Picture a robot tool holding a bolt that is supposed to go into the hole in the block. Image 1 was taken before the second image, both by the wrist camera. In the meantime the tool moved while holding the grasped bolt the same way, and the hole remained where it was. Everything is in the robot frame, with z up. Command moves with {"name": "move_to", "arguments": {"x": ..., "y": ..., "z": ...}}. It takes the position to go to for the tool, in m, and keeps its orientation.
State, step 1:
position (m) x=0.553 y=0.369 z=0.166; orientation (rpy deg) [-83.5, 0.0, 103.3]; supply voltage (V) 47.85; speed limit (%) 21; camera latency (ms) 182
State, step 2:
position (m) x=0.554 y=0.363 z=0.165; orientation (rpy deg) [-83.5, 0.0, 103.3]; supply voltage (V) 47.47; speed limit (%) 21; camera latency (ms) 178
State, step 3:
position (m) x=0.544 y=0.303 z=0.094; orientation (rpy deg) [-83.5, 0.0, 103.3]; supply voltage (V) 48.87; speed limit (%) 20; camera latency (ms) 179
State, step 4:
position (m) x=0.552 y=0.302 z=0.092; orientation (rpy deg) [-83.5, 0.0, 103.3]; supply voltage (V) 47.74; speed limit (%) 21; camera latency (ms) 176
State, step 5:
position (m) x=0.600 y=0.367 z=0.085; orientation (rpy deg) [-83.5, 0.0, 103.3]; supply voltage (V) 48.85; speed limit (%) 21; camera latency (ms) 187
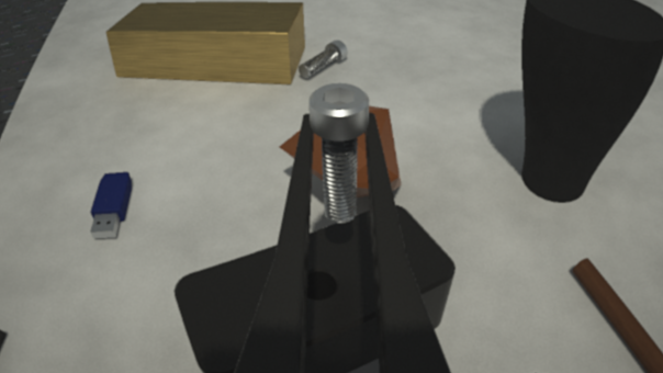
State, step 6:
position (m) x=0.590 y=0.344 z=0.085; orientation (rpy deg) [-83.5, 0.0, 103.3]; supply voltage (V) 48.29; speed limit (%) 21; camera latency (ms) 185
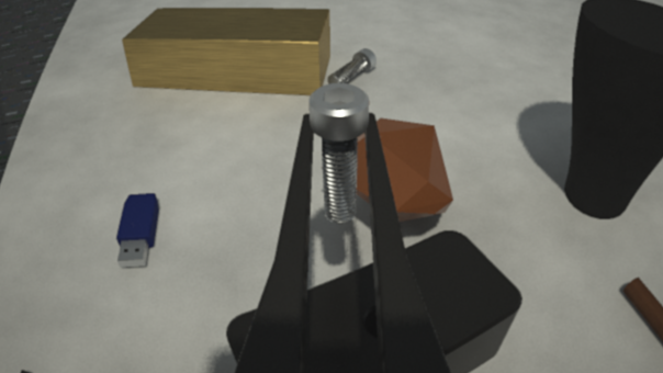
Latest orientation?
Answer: [-83.5, 0.0, 103.3]
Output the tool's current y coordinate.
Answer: 0.344 m
